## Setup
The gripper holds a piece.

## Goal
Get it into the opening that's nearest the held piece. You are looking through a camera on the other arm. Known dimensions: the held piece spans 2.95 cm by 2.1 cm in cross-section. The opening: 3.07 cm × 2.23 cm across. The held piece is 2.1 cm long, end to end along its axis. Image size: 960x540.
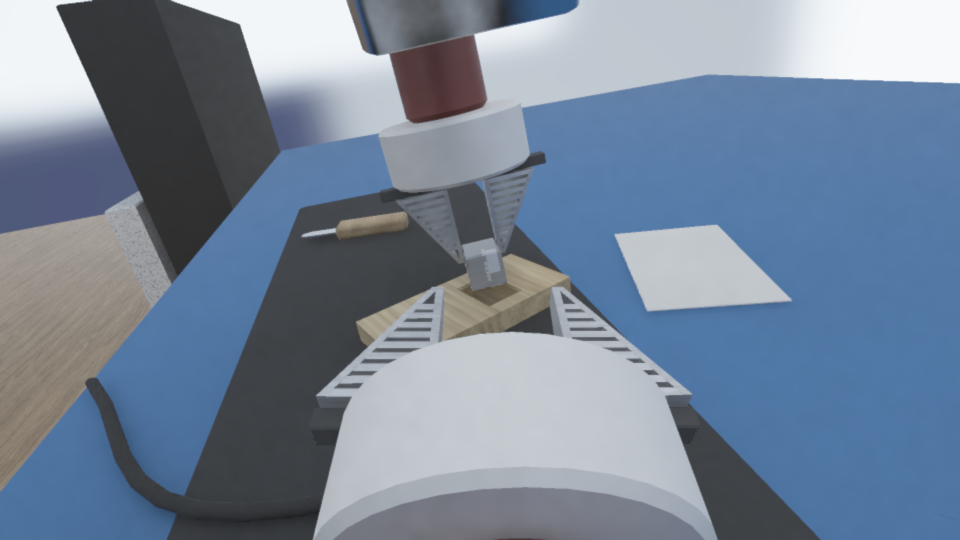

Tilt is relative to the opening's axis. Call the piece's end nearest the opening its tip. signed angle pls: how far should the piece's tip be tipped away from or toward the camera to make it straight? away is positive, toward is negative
+6°
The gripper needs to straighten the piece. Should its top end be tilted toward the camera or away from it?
toward
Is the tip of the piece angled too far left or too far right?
Too far right
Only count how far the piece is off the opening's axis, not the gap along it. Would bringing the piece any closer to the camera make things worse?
No
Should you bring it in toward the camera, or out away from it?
In toward the camera
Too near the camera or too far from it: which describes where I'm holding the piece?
Too far from it.
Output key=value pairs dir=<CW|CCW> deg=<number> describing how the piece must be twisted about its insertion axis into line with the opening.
dir=CCW deg=29
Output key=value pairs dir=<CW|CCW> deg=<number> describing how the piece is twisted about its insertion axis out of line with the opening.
dir=CW deg=29
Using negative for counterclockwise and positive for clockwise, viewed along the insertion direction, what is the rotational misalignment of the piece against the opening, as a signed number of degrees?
+29°
